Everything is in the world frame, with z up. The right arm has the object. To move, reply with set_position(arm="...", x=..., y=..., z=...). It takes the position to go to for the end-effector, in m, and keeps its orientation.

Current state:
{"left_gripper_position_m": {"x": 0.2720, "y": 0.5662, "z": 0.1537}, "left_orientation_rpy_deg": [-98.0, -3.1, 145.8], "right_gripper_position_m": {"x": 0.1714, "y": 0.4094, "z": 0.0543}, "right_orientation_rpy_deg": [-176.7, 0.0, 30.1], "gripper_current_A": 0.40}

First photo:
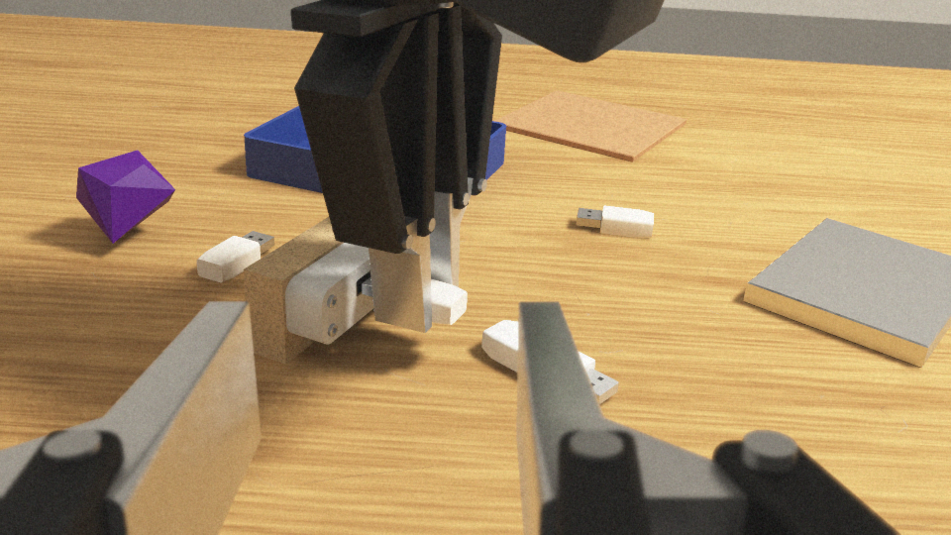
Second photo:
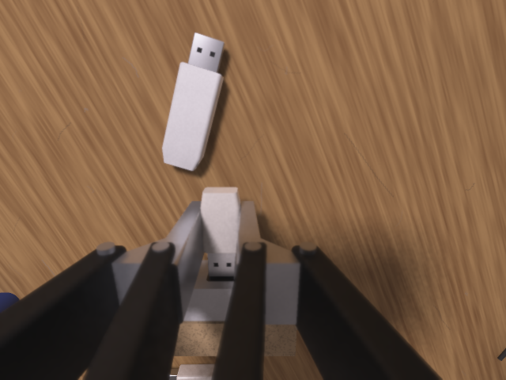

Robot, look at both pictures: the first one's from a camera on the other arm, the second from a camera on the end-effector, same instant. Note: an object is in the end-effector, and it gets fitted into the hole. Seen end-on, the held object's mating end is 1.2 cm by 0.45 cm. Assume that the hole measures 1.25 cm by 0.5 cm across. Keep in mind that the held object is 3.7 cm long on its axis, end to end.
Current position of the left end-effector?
{"x": 0.2720, "y": 0.5662, "z": 0.1537}
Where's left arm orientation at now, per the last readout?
[-98.0, -3.1, 145.8]
